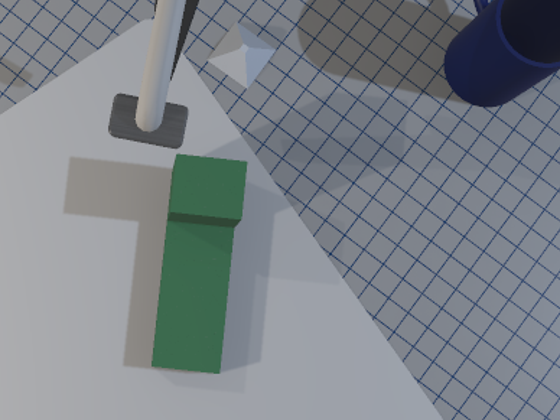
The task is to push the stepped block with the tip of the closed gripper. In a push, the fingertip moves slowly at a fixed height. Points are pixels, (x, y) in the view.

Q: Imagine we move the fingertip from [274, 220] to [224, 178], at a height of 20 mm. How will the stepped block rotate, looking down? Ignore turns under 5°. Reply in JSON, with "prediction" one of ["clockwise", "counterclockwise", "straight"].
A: {"prediction": "counterclockwise"}
